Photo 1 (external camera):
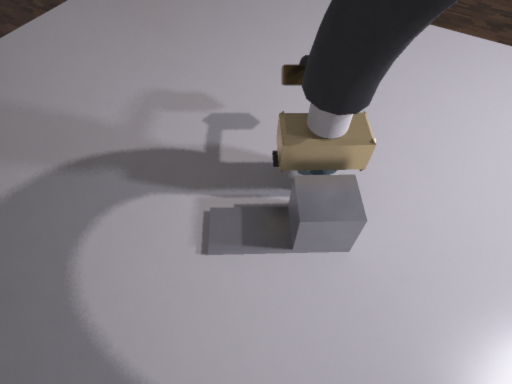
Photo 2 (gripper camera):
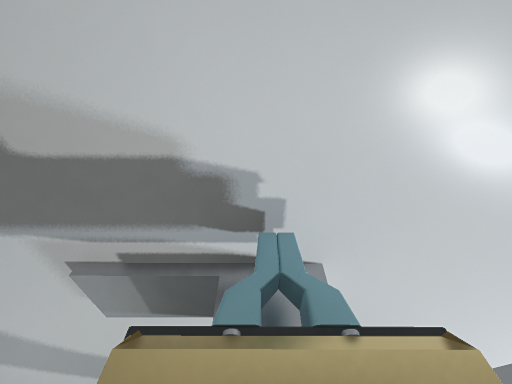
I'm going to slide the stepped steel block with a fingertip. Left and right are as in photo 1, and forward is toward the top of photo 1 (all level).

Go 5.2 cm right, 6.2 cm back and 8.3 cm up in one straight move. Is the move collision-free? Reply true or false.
false
